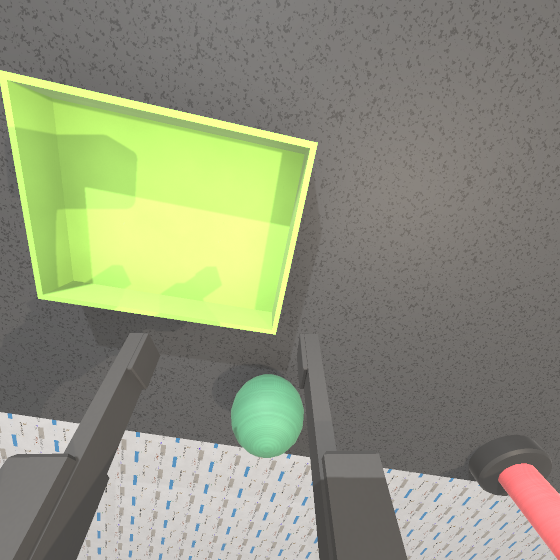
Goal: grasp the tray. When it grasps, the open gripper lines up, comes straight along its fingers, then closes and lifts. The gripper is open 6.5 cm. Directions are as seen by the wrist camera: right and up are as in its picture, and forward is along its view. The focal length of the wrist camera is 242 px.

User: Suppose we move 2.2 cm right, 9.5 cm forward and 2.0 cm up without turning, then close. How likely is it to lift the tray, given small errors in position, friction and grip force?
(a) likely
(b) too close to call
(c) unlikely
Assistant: a
